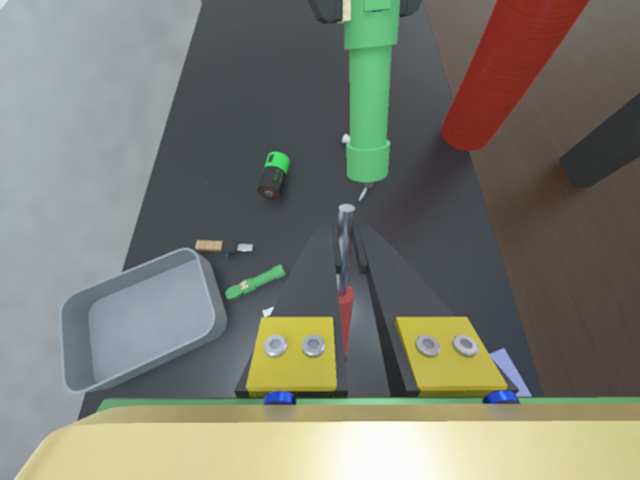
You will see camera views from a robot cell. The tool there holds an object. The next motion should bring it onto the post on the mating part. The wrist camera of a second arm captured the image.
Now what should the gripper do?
Tilt the object's rear end 5° right, pivoting on its leading end. Move the object 7 mm left and 10 mm closer to the camera. Then slide it straight on.
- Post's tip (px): [346, 207]
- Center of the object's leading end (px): [367, 174]
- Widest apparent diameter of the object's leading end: 40 px
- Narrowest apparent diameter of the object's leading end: 16 px
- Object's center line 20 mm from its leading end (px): [368, 119]
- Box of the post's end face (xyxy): [339, 204, 354, 211]
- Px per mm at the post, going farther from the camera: 1.2
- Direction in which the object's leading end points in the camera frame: [0.09, 0.80, 0.60]
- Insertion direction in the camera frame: [-0.01, 0.81, 0.58]
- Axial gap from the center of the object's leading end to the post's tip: 10 mm
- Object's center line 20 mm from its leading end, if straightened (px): [373, 118]
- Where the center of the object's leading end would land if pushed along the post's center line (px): [364, 197]
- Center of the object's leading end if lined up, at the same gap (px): [348, 183]
